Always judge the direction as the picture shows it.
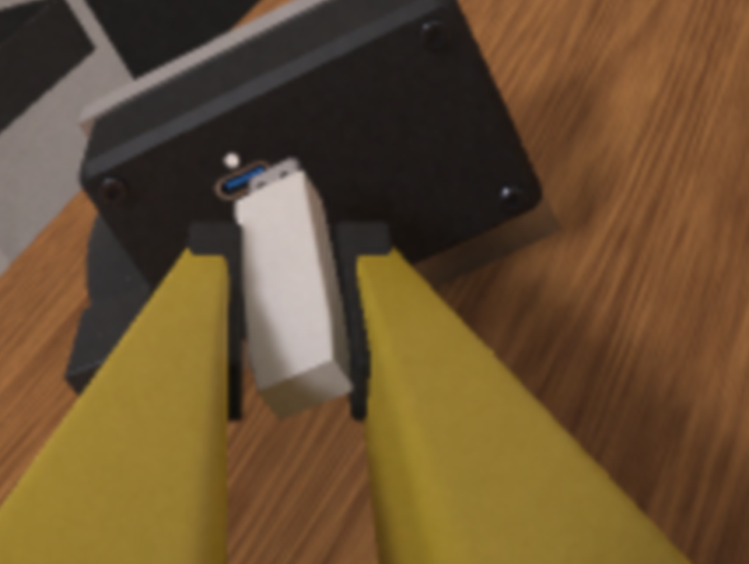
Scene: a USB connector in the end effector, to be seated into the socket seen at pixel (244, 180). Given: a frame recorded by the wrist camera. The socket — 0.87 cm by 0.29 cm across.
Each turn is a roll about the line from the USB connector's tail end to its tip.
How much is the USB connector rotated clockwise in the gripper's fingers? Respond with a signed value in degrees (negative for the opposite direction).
-29

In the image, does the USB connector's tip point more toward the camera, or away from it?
Away
